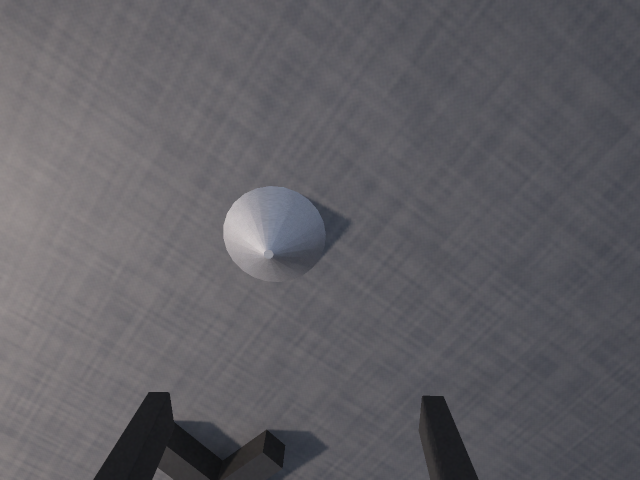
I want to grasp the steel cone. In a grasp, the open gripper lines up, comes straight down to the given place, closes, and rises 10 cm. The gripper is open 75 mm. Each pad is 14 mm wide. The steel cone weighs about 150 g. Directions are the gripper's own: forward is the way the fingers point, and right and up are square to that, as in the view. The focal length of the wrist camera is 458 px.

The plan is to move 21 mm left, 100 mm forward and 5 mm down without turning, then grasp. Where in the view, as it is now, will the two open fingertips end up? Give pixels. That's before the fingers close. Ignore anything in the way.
(195, 278) and (342, 279)

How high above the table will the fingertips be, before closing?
13 mm

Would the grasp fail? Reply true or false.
true
